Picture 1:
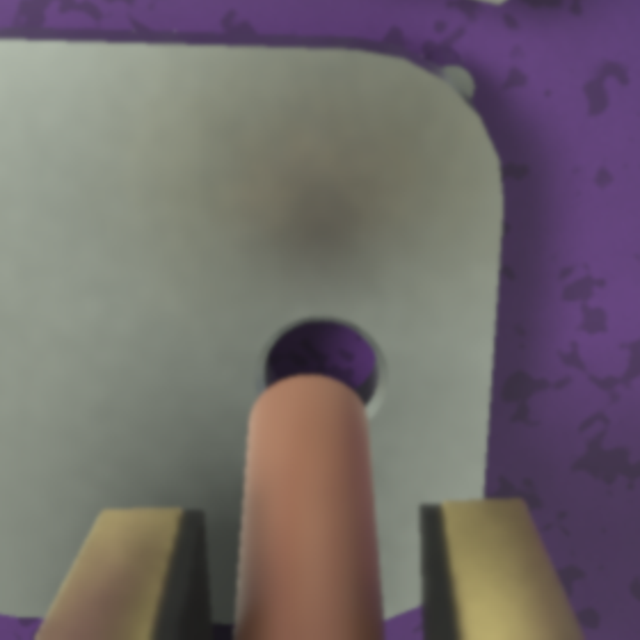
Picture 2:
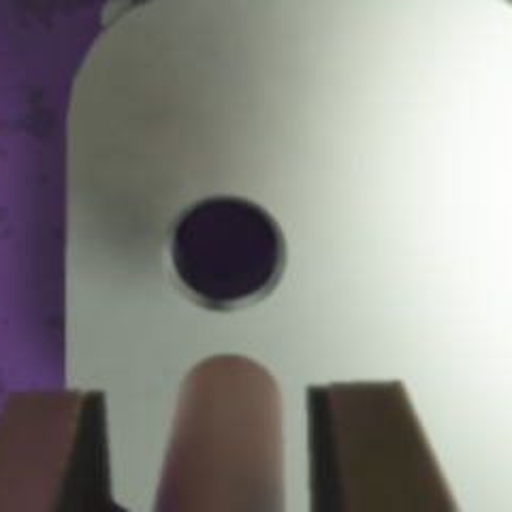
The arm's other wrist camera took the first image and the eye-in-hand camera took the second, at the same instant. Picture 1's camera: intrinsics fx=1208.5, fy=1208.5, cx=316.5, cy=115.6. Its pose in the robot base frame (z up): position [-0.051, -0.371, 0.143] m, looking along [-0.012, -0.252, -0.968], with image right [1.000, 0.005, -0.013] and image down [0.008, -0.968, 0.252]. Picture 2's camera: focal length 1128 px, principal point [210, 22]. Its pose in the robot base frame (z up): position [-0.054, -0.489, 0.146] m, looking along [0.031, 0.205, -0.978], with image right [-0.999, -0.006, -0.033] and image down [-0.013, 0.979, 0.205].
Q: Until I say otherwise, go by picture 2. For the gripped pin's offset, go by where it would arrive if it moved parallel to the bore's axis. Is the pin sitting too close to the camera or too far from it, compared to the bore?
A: Too far

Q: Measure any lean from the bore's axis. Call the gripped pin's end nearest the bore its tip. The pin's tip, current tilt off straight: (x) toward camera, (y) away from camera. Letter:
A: y

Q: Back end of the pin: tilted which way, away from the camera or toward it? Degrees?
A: Toward the camera, 7°
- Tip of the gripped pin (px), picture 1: [309, 425]
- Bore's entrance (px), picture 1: [321, 377]
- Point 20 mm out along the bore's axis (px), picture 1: [319, 473]
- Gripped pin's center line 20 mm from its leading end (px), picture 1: [309, 583]
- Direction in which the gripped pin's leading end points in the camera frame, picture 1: [-0.01, -0.37, 0.93]
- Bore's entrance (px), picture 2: [224, 254]
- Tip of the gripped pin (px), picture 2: [229, 406]
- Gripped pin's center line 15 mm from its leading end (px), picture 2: [222, 477]
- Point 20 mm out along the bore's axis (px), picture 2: [220, 332]
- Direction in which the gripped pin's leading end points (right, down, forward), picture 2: [0.05, -0.08, 1.00]
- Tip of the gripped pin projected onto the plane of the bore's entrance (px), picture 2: [232, 305]
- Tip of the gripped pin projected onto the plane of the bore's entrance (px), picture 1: [313, 323]
